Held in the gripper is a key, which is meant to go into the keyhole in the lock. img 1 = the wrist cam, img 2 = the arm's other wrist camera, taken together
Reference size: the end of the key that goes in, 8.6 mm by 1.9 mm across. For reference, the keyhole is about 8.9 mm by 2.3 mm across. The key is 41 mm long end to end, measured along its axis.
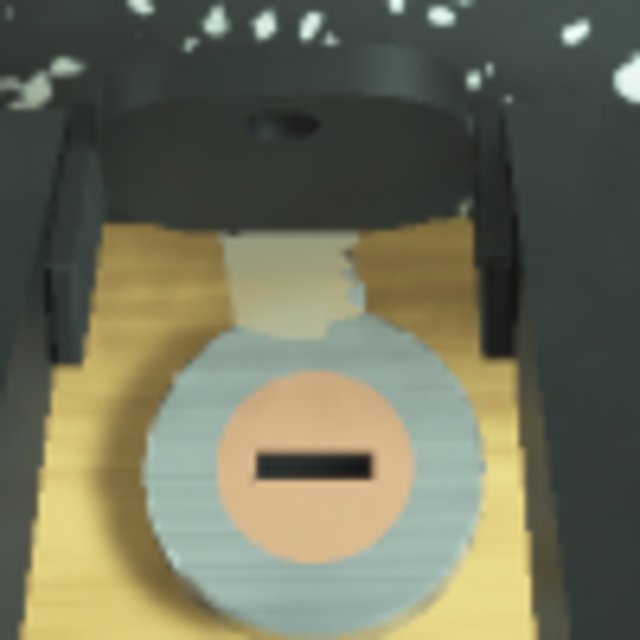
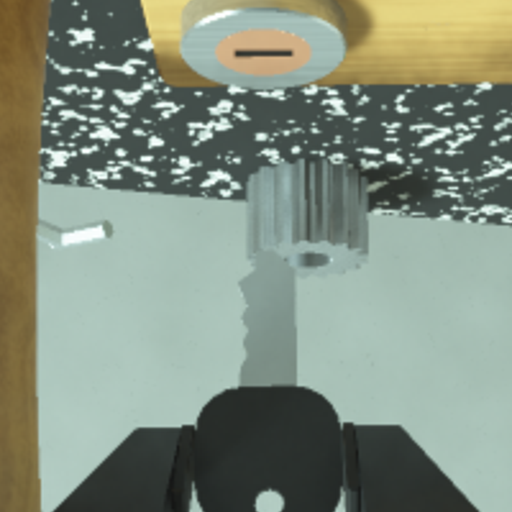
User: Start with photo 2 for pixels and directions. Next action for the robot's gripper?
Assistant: It's lined up and straight, so slide it straight in.
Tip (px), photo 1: (304, 324)
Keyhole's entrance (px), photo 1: (314, 466)
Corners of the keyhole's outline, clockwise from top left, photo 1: (254, 451), (374, 450), (375, 480), (254, 481)
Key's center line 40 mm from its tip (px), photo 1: (279, 74)
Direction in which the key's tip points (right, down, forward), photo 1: [0.01, 0.43, 0.90]
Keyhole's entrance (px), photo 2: (263, 52)
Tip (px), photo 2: (265, 252)
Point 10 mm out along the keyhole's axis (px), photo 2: (263, 114)
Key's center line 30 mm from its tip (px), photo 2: (268, 456)
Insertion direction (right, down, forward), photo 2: [-0.01, -0.97, 0.22]
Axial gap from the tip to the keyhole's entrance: 31.6 mm
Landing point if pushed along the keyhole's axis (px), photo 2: (264, 53)
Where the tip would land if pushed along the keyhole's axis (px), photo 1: (313, 464)
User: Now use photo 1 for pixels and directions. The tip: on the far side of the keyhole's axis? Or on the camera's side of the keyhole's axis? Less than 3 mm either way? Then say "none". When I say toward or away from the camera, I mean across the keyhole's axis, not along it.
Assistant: none
